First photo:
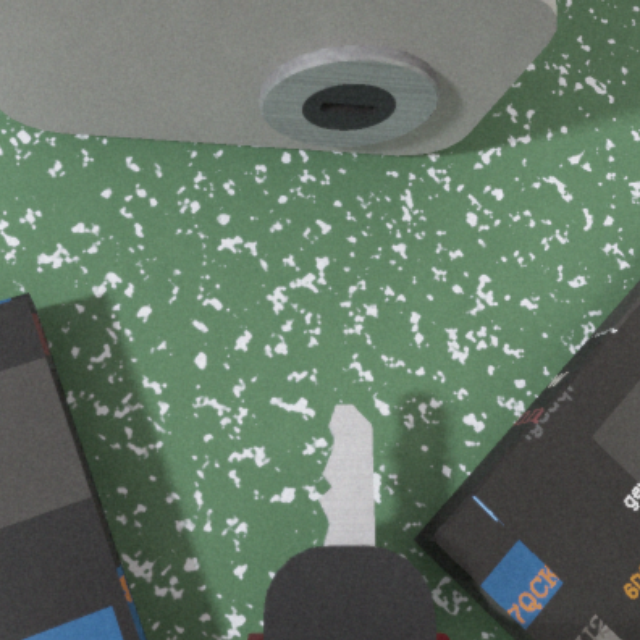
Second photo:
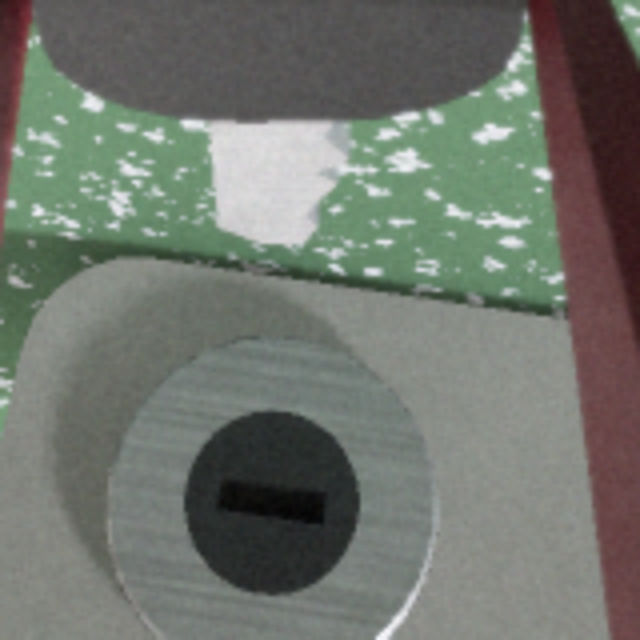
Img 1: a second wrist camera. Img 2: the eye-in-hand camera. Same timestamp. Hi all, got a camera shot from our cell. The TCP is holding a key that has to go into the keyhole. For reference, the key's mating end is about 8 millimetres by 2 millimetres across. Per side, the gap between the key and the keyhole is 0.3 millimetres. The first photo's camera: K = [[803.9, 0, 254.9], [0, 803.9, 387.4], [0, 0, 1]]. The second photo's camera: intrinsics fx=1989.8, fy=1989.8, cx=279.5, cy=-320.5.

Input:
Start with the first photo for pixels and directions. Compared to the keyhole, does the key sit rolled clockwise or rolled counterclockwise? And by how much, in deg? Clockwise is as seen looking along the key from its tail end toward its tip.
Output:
8 deg counterclockwise
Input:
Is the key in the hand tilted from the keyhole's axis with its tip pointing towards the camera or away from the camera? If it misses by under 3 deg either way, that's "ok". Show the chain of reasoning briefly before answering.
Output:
Tip at (343, 405)
30 mm back along its center line: (348, 614)
If it were straight, that would be at (347, 614)
The difference has a component of 0.1 px away from the camera
At about 0.87 px/mm, that's 0.1 / 0.87 = 0.1 mm
Its tail end leans asin(0.1 / 30) = 0° that way
So: ok
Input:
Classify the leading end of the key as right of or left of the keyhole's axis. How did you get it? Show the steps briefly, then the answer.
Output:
Tip at (343, 405), keyhole at (348, 108)
Gap along the axis ≈ 43.9 mm
Pushed straight in, it lands at (338, 127)
Its miss has a component of 10.1 px left
Scale that way ≈ 6.59 px/mm
Offset = 10.1 / 6.59 = 1.5 mm
So: left
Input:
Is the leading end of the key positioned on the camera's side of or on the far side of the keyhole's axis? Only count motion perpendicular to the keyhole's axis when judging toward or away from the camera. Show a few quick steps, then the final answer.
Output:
The first photo: tip at (343, 405), keyhole at (348, 108)
The second photo: tip at (282, 229), keyhole at (272, 500)
Let g be the gap along the axis, d the offset away from the first photo's camera, and s the offset to the right in the first photo
s ≈ -1.5 mm
In the first photo it looks 41.6 mm out along the axis: 0.88 g + 0.47 d = 41.6
In the second photo it looks 15.9 mm out along the axis: 0.23 g + 0.97 d - 0.1 s = 15.9
Solving: g = 44.2 mm, d = 5.8 mm
So: far side
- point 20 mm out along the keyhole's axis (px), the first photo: (351, 237)
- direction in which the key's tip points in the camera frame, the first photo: [-0.01, -0.99, 0.15]
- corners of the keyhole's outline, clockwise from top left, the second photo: (221, 475), (327, 492), (322, 526), (216, 509)
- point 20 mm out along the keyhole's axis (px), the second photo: (271, 432)
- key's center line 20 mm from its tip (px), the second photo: (281, 99)
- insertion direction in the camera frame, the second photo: [0.00, 0.58, 0.81]
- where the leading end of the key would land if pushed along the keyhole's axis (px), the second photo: (282, 421)
